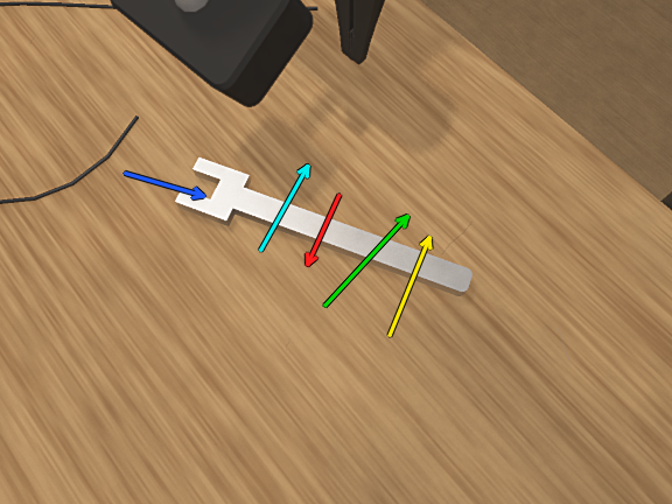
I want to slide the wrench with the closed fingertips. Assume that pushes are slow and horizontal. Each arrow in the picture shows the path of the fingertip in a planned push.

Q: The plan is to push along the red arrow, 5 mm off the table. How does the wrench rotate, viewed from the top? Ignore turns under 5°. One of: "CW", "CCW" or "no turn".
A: CW
